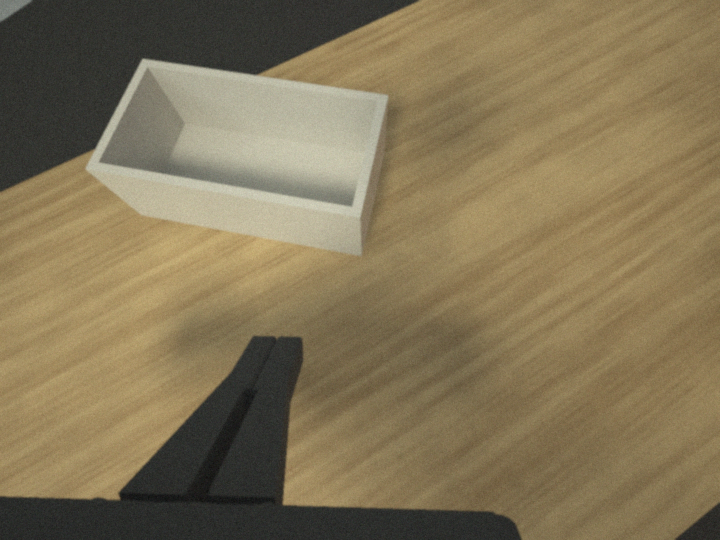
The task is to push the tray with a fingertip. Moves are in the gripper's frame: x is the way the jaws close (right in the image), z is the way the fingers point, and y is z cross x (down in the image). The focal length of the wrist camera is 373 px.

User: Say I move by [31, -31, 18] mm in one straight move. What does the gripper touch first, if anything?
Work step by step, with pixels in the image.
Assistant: Path of the gripper's tip: [278, 349] to [357, 262]
Height above the table: 18 mm to 24 mm
Nothing is in the way.
Answer: Nothing

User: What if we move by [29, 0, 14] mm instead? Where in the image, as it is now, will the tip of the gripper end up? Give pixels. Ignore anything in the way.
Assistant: [351, 334]

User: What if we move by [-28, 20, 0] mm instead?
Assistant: [216, 389]

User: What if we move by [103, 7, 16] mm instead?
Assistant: [518, 348]

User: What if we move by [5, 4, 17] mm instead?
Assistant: [298, 337]

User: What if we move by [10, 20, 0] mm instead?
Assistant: [304, 390]
